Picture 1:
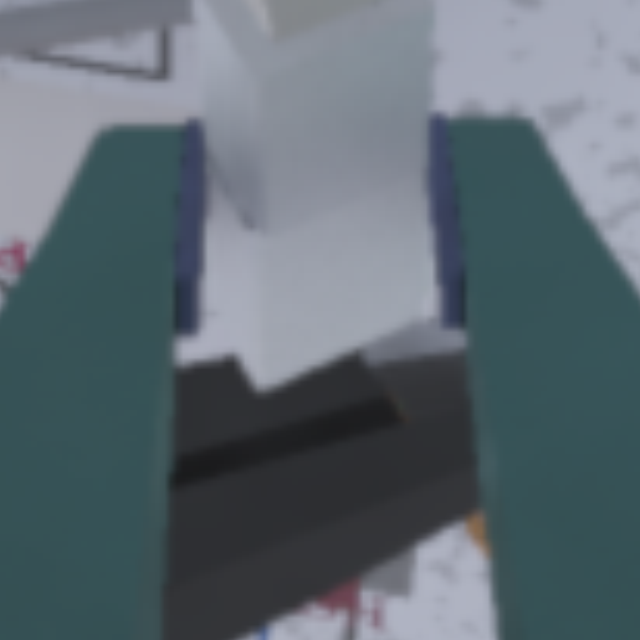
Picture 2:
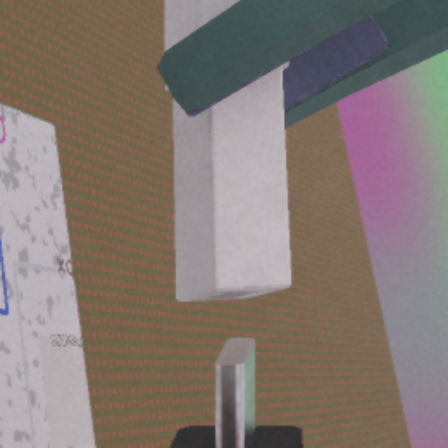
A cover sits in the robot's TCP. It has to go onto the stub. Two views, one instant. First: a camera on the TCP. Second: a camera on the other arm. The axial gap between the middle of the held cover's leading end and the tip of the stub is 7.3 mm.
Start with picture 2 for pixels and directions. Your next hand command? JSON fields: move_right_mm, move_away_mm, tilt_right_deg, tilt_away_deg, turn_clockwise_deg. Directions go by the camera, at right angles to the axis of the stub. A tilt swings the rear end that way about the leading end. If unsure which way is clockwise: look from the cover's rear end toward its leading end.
{"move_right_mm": 0.4, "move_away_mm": 6.0, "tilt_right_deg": 1, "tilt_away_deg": -17, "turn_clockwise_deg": 26}
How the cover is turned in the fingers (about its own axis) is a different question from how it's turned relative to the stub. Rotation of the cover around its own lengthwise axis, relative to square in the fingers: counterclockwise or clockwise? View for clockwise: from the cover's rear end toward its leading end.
Counterclockwise
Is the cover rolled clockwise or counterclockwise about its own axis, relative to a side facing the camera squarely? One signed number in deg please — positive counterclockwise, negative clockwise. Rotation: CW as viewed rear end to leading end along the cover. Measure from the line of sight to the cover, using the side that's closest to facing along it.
17.3
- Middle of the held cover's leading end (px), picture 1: (320, 316)
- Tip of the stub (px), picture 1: (420, 338)
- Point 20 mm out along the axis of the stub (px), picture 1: (345, 221)
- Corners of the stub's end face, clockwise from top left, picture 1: (362, 330), (478, 310), (480, 345), (363, 365)
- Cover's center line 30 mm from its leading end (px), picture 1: (314, 84)
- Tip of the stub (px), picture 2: (235, 350)
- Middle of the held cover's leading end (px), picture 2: (231, 295)
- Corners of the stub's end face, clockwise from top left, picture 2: (228, 337), (255, 337), (243, 364), (213, 364)
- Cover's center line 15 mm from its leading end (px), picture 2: (227, 145)
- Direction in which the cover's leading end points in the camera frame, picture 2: [0.07, 0.96, -0.27]
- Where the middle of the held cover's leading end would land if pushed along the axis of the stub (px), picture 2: (231, 368)
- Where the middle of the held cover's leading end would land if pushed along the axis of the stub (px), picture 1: (348, 356)
